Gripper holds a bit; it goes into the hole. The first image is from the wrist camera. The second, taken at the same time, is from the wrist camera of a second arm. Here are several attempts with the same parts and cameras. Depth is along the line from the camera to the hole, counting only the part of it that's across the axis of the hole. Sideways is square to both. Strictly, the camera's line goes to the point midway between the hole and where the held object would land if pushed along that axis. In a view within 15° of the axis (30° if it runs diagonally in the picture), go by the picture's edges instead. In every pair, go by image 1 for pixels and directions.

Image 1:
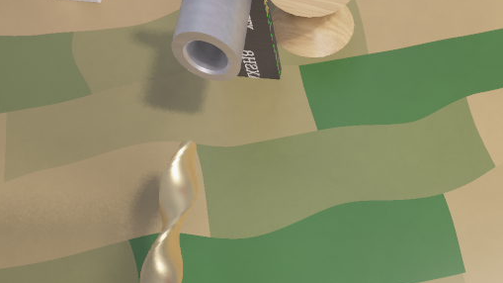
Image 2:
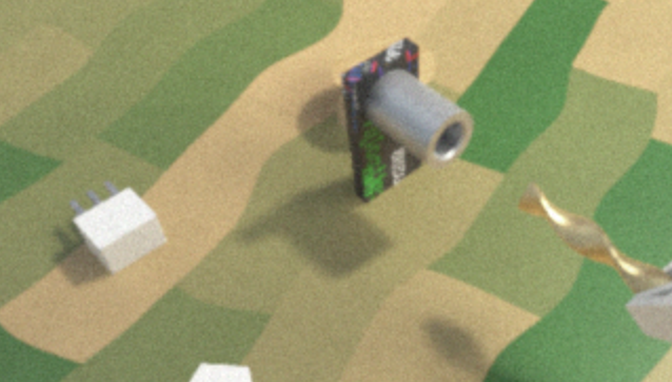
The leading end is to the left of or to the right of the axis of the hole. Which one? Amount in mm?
0.3 mm left
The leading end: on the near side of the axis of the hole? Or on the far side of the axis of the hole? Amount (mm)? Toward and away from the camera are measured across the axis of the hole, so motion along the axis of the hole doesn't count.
0.1 mm to the near side
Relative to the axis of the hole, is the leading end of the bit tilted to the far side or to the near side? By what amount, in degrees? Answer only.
0.1° to the near side
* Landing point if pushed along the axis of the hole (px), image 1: (205, 57)

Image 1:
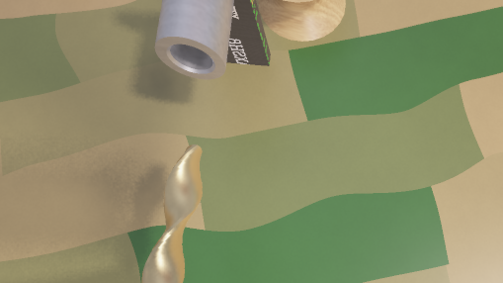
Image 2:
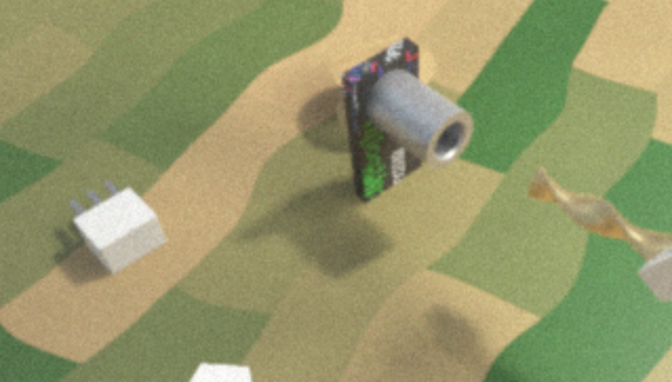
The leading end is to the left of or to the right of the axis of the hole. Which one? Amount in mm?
3.2 mm right
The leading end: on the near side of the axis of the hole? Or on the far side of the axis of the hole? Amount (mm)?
2.4 mm to the near side
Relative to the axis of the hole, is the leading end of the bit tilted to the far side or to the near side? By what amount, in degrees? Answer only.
9.0° to the far side
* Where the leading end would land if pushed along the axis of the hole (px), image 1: (206, 59)
